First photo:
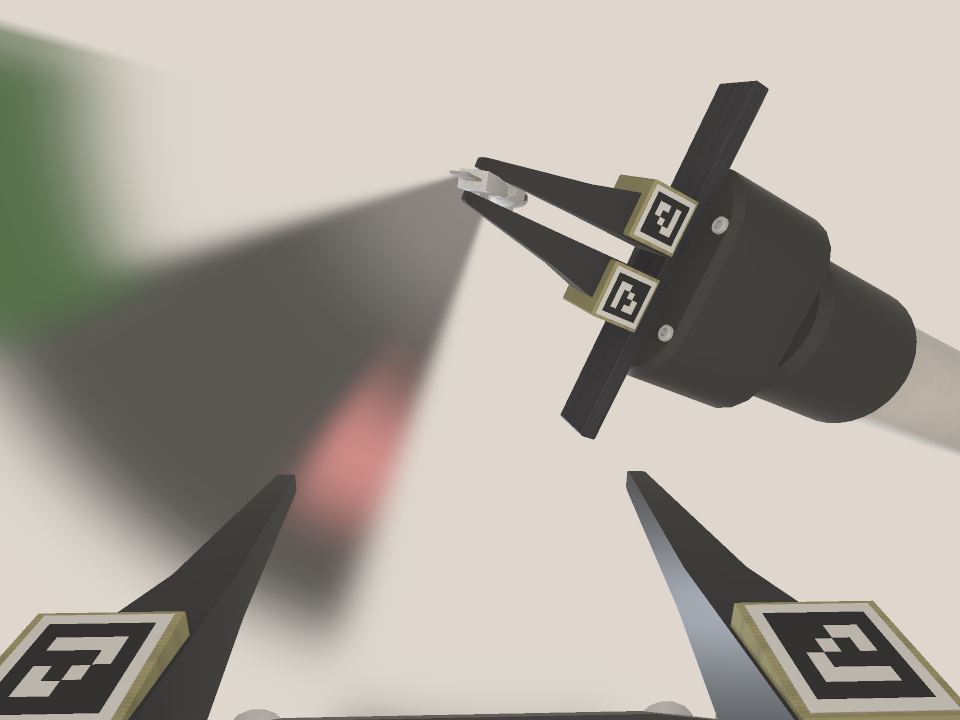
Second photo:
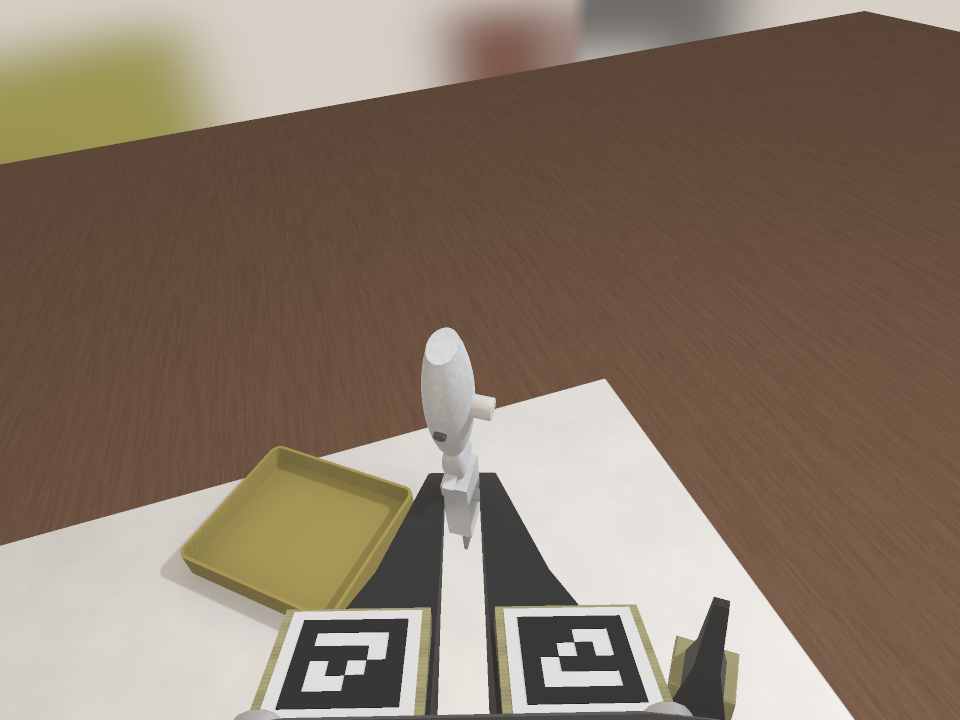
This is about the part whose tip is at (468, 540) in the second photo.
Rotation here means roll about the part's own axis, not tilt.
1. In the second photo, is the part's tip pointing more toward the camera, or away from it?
away
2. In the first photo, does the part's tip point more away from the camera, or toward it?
toward
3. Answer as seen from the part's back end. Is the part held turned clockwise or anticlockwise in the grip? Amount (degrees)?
16° clockwise
